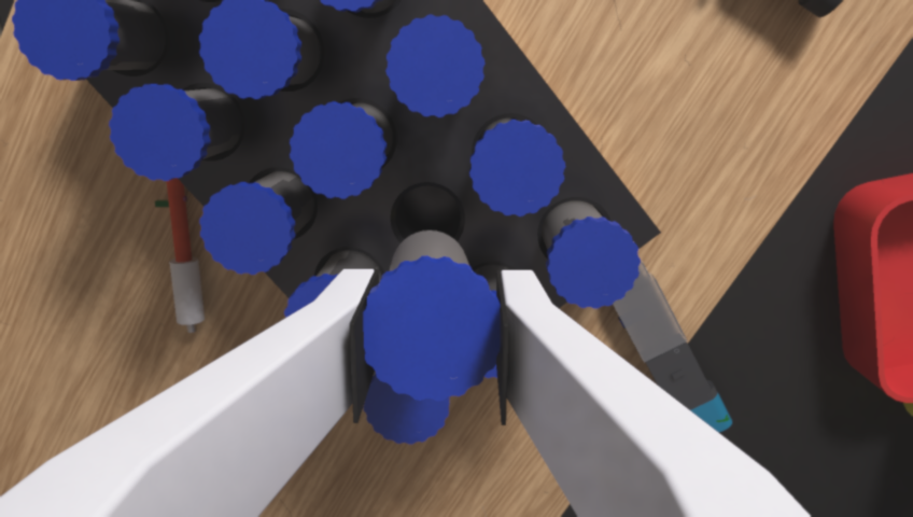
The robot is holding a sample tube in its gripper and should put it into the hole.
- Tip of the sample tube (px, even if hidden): (429, 268)
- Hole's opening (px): (427, 219)
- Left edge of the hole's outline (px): (394, 219)
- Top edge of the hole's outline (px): (427, 186)
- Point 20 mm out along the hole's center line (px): (424, 231)
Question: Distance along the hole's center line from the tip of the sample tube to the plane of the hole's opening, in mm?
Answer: Can't tell exactly when looking along the axis: roughly 43 to 71 mm. A look from the side would help.
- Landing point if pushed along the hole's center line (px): (437, 230)
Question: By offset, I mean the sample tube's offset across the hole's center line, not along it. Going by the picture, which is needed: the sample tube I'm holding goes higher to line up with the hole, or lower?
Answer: higher
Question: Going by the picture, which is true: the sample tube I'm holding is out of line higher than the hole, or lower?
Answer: lower
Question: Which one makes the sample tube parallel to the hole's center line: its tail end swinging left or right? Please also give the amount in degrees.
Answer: Left, 3.8°
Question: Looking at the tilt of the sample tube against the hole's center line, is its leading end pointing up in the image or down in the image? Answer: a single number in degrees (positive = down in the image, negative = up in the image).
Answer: +6.6
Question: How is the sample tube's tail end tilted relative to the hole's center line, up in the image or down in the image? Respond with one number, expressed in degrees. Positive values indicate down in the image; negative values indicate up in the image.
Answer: -6.6
